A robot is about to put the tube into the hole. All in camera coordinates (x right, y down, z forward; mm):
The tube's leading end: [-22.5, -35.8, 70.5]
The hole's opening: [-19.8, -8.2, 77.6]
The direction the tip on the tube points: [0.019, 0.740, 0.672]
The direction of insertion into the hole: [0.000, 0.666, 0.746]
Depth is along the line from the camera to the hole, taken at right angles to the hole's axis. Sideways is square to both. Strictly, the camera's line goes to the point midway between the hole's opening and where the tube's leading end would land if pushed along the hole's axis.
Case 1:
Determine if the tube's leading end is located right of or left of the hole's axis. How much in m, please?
0.0023 m right
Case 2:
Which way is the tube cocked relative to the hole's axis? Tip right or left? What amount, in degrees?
0.8 deg left
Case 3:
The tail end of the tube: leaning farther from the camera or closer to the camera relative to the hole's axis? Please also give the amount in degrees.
6.1 deg farther
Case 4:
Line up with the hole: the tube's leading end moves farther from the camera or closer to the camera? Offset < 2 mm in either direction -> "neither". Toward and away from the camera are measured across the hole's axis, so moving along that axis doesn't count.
closer
